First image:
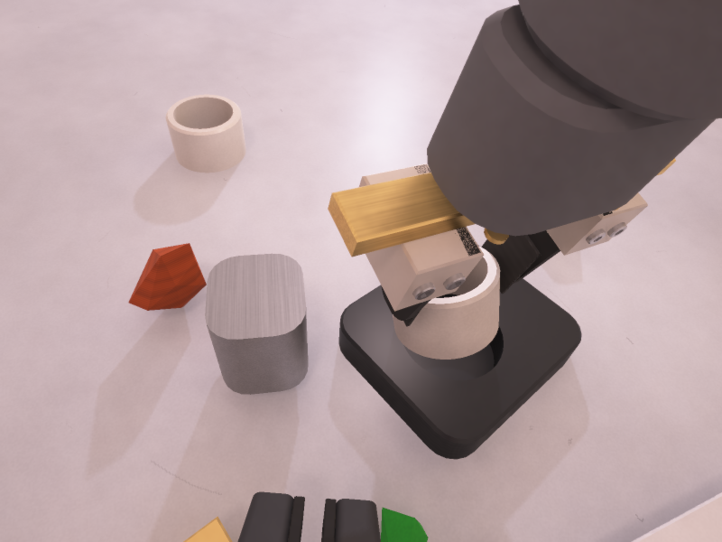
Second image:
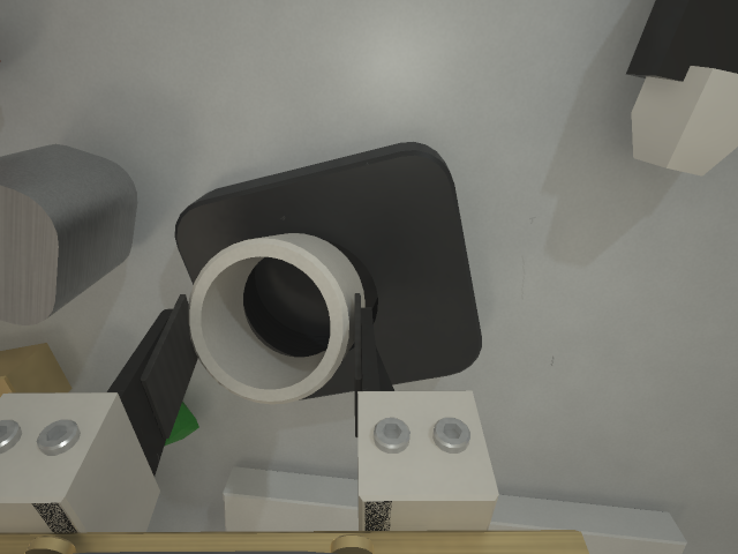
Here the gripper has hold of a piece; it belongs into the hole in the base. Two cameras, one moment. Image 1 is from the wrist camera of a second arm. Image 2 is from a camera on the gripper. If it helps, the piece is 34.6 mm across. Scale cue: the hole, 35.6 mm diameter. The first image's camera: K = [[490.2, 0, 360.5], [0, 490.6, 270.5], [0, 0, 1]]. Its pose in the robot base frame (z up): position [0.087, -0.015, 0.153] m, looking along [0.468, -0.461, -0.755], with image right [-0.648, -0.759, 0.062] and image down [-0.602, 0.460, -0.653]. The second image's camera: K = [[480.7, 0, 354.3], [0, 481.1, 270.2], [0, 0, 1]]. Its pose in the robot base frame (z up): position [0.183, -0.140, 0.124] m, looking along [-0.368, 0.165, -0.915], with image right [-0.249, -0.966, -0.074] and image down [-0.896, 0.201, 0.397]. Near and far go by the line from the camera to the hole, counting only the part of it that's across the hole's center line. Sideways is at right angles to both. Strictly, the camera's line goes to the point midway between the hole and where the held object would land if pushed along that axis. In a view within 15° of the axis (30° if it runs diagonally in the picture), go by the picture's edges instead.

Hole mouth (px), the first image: [451, 333]
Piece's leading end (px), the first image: [445, 320]
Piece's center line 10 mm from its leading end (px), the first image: [444, 298]
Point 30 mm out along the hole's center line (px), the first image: [472, 277]
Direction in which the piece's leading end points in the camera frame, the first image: [0.15, 0.79, 0.60]
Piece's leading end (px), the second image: [295, 303]
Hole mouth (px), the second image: [309, 301]
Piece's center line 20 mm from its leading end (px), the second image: [267, 321]
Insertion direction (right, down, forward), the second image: [0.07, -0.40, 0.91]
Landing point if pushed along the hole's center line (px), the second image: [300, 292]
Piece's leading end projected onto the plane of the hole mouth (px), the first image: [442, 330]

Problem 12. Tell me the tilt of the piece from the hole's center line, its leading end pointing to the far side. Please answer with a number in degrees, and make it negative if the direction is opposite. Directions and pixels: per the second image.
13

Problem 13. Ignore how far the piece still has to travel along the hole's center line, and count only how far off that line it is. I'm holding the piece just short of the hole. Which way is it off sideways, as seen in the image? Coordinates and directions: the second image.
Left.

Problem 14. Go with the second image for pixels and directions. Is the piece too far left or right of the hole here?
left

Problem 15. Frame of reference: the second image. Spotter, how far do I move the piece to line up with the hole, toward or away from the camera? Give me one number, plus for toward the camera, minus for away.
-1.5 mm

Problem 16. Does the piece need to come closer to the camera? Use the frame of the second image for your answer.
No.

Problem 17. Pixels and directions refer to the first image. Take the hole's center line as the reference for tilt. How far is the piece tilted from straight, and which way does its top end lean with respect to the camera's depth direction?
7 degrees, top end away from the camera
